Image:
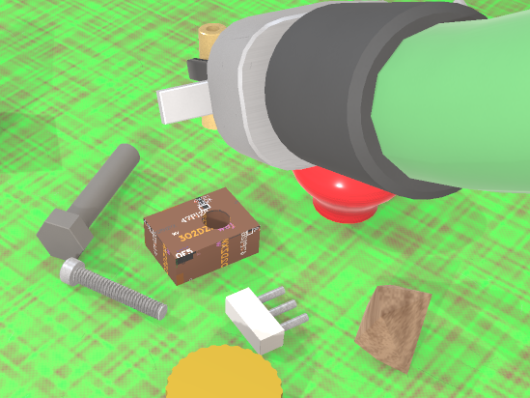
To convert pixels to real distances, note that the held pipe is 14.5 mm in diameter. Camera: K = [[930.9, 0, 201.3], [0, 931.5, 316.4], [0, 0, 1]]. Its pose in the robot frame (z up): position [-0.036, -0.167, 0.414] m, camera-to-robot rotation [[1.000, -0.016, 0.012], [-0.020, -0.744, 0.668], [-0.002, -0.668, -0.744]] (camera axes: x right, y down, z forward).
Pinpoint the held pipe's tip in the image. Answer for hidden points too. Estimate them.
(215, 123)
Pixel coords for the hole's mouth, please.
(216, 219)
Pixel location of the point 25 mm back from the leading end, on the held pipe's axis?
(214, 79)
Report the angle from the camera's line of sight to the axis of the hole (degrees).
48
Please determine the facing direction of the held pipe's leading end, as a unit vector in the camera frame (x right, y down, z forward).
[0.03, 0.76, 0.65]
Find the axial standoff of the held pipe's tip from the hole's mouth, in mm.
69.5
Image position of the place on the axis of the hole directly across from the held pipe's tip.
(217, 122)
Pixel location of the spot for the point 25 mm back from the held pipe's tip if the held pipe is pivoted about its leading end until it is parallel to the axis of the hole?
(215, 83)
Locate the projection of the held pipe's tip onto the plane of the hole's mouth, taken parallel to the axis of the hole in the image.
(214, 219)
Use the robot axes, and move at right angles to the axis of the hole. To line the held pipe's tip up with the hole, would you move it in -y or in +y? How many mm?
0.3 mm +y
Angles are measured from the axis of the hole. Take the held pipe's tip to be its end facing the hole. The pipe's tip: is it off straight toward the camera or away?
Toward, by 7°.
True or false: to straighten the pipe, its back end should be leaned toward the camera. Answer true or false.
true
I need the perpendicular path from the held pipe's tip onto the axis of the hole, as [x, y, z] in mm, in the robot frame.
[1.1, 0.3, 0.0]
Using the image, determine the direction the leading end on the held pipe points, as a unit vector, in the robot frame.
[0.03, -0.13, -0.99]
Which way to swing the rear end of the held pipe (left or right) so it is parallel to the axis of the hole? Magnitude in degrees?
2° right
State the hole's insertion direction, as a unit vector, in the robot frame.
[0.00, 0.00, -1.00]
